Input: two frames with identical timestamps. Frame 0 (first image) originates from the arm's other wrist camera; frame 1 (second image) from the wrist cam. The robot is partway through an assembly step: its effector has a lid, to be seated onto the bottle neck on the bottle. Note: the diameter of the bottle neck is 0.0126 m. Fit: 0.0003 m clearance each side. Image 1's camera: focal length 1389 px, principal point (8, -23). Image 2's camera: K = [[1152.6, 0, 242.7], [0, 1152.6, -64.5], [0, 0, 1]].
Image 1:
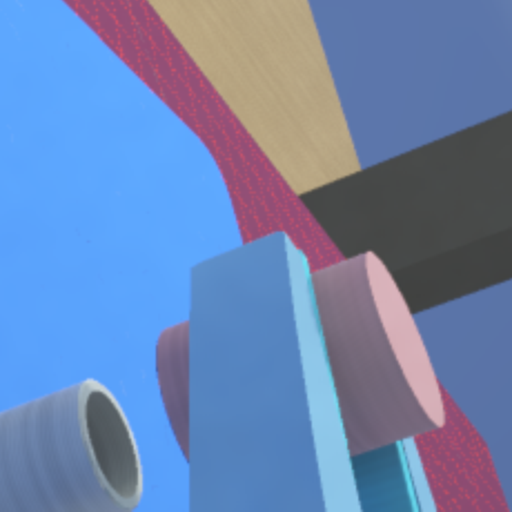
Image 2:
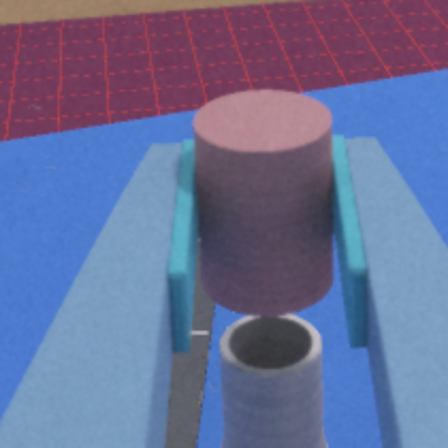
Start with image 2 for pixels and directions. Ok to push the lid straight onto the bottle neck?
Yes. It's lined up and straight, so guide it straight on.

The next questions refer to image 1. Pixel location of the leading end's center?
(194, 411)

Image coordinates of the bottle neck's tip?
(112, 443)

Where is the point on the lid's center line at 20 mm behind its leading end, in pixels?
(394, 340)

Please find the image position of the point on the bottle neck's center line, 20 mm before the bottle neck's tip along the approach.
(304, 375)

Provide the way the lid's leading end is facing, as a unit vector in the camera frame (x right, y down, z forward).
[-0.85, 0.42, 0.31]

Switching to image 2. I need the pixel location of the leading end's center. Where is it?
(267, 278)

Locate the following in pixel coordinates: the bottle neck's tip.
(270, 341)

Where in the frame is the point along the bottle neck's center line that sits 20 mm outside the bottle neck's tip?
(265, 196)

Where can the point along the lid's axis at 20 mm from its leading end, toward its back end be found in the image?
(262, 126)

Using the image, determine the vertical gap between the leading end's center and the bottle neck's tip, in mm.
9 mm

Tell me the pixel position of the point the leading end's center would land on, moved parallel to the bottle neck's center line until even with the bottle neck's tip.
(269, 340)

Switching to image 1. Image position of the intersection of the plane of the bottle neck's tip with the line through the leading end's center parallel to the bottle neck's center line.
(111, 441)
